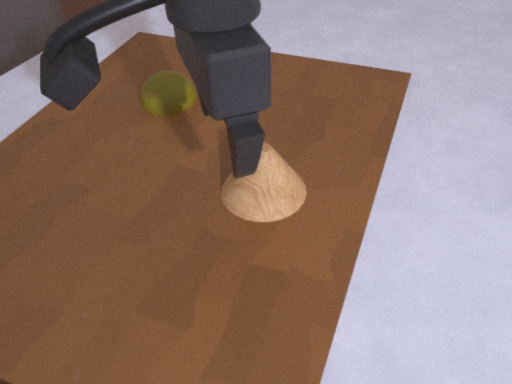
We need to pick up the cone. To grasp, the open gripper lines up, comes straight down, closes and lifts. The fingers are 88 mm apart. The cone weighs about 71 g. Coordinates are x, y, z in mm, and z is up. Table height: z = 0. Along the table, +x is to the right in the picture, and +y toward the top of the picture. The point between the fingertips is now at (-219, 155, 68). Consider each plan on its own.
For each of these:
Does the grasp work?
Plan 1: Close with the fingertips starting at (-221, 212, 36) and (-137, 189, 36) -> No
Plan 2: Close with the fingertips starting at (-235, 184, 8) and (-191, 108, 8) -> No
